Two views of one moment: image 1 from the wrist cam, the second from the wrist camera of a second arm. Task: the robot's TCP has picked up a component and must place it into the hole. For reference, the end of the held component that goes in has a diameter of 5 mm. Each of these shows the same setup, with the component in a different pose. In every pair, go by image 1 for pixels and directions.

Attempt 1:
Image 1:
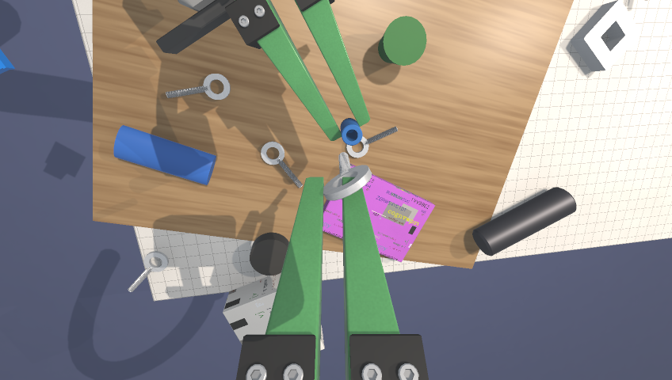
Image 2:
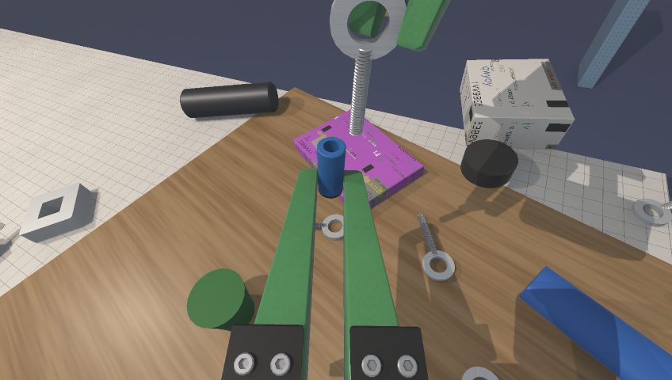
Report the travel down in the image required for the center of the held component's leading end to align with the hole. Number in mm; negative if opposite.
-10.6

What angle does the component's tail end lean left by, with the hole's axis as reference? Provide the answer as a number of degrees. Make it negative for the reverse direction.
0.0

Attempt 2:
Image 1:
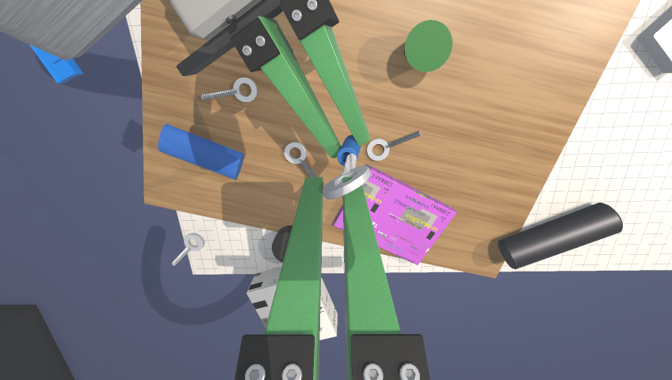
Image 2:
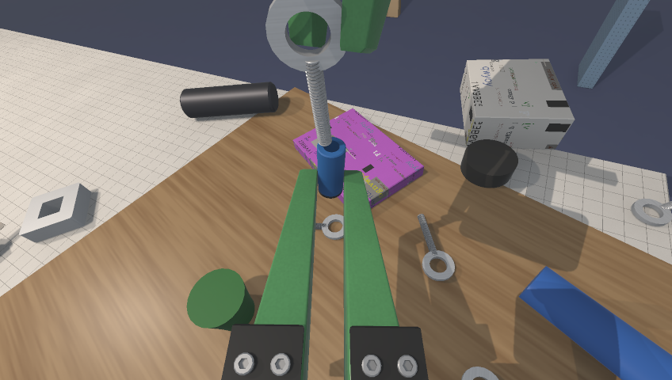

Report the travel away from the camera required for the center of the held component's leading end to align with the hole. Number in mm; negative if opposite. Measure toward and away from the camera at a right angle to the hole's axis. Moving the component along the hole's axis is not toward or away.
1.0

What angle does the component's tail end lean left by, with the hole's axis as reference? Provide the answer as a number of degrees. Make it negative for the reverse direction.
-1.6

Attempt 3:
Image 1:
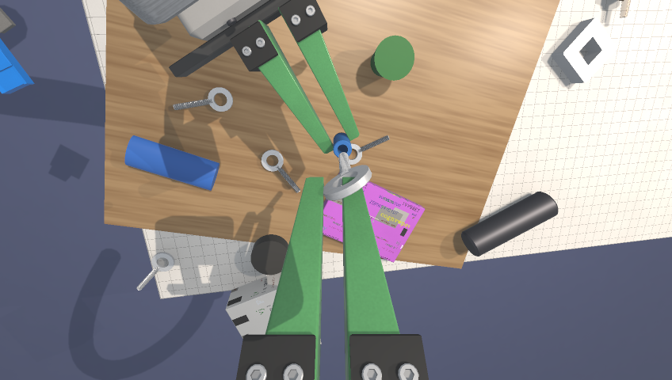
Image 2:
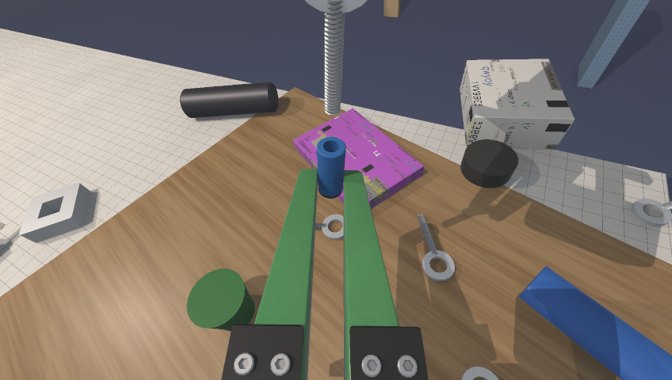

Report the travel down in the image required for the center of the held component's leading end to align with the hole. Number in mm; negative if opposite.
0.0

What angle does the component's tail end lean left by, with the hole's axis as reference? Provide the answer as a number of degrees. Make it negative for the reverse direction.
0.0

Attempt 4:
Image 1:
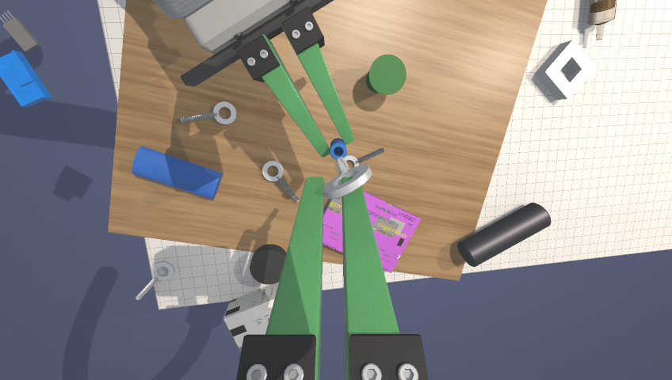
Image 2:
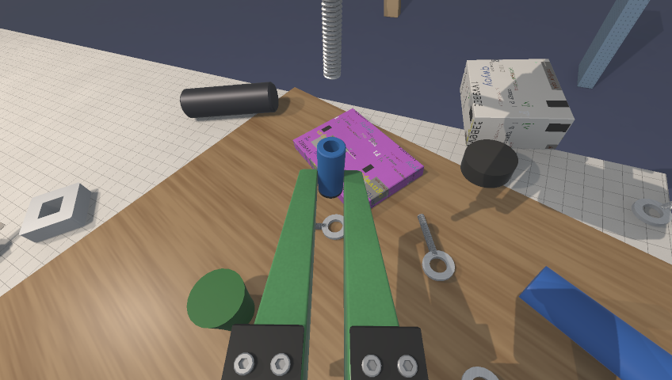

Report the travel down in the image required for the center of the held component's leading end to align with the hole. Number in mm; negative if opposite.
-1.1

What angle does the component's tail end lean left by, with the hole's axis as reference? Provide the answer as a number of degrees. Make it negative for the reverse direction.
-1.8
